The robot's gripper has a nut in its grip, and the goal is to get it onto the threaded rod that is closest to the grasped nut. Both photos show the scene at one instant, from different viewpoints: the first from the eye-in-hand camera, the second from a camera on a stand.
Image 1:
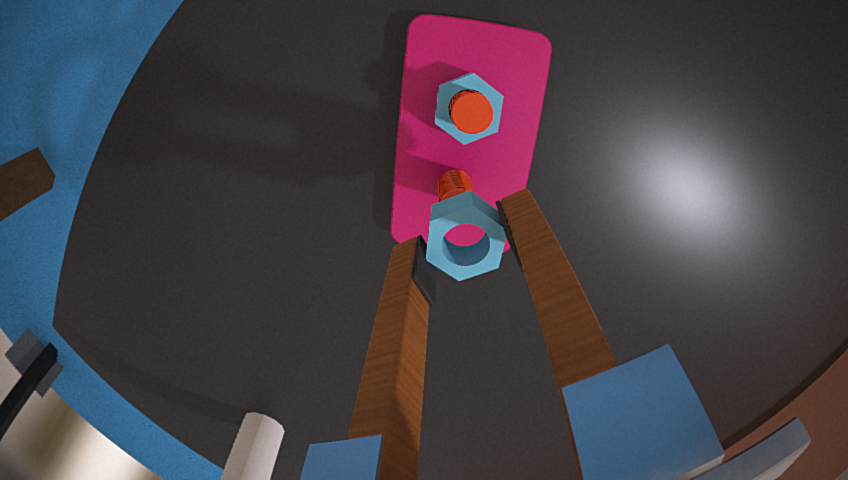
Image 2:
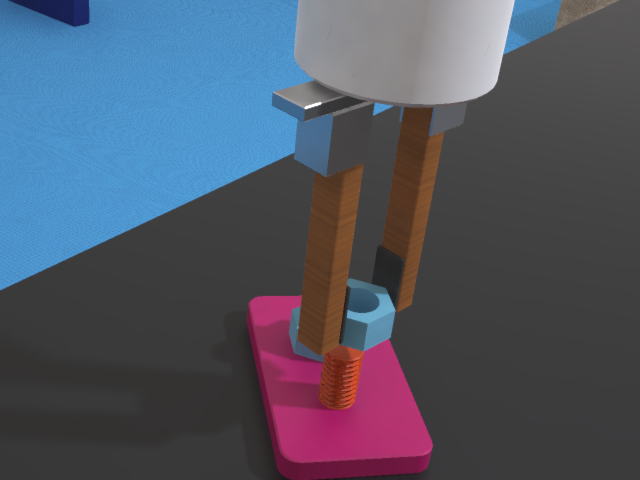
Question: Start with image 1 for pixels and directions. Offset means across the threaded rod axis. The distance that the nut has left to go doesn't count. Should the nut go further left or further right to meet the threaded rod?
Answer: left
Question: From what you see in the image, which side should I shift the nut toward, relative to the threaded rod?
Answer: The left
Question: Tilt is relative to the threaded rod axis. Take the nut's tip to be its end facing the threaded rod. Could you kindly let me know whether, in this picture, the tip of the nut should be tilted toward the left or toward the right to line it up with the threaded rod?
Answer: The tip should be tilted toward the left.
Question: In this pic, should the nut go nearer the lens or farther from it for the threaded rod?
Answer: Nearer
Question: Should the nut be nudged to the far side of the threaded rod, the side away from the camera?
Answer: No
